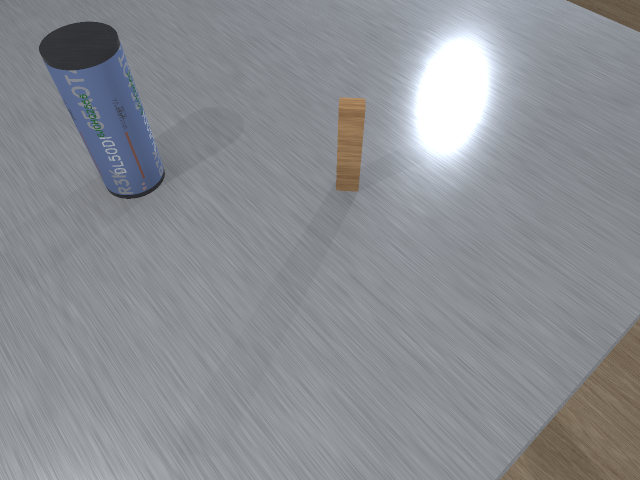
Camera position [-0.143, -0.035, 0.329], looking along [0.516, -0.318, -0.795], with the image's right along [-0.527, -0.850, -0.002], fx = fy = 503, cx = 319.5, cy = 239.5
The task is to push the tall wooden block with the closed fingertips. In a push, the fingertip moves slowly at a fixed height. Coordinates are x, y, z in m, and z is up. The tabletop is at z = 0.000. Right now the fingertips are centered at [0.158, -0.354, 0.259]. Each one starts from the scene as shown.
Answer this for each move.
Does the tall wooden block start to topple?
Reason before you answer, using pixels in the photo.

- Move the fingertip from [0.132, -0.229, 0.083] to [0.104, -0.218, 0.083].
Center of mass: [349, 148]
Path: [345, 91] to [353, 115]
The push is 0.083 m up, and the edge of the base is 0.007 m past the center of mass.
Tipping takes table friction over about 0.1, and most tables have more.
Answer: Yes.

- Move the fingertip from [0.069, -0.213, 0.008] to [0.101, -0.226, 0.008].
Center of mass: [349, 148]
Path: [368, 211] to [358, 182]
The push is 0.008 m up, and the edge of the base is 0.010 m past the center of mass.
Tipping takes table friction over about 1.2, and most tables have less.
Answer: No.
